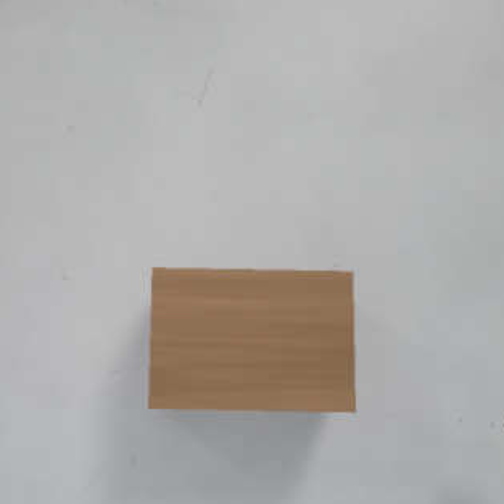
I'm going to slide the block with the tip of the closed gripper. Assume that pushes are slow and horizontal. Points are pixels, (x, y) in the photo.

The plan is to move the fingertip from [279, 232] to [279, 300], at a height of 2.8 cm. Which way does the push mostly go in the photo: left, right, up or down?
down

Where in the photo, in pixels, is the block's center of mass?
[247, 343]

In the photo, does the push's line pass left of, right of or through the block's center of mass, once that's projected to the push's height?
Right of it

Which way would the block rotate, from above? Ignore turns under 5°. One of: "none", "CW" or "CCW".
CW
